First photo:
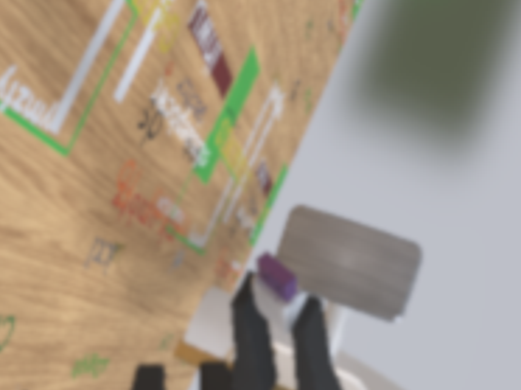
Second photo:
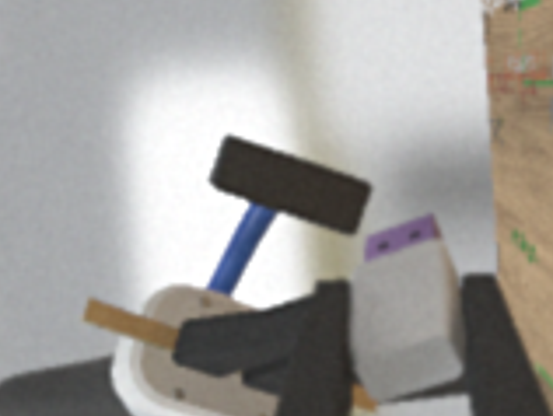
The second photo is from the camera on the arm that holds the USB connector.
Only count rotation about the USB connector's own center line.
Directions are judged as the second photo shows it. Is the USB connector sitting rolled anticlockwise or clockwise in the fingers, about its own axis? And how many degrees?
19.5° anticlockwise

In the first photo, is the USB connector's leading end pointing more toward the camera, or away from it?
Toward

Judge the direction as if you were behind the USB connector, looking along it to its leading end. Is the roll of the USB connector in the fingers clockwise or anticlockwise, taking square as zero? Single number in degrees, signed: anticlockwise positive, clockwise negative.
19.5

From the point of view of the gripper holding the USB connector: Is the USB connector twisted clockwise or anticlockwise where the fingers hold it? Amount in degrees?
19.5° anticlockwise
